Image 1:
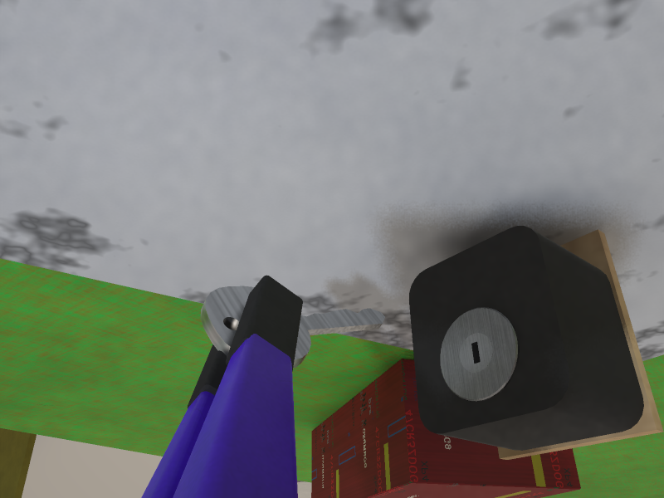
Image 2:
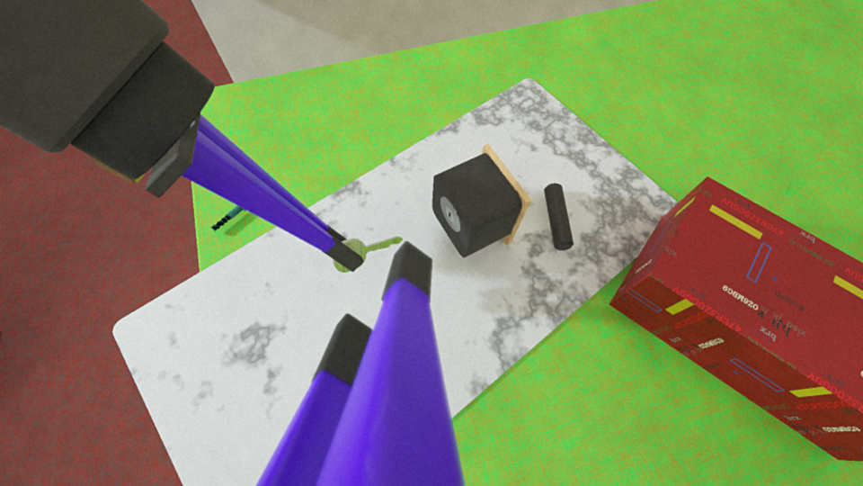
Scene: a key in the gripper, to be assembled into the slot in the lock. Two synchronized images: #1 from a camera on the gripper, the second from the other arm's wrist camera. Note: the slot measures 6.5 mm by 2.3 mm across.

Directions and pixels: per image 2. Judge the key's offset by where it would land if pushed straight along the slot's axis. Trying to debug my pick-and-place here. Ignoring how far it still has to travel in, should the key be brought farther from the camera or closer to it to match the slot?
Closer
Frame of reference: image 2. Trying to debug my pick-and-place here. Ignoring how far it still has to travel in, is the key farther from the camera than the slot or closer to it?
Farther
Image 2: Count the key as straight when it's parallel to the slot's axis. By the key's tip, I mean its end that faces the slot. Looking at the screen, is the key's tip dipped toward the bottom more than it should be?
Yes
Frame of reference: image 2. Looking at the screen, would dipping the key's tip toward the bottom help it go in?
No
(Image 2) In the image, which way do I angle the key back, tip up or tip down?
Tip up
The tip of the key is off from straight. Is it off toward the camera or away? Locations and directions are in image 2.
away
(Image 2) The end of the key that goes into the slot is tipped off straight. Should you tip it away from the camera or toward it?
toward
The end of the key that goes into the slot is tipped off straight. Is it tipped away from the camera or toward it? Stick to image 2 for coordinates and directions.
away
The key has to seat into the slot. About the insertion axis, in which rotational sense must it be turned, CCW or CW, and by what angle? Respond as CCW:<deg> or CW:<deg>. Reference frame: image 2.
CW:28
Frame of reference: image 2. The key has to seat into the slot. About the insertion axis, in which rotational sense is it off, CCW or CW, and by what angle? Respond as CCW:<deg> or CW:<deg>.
CCW:28
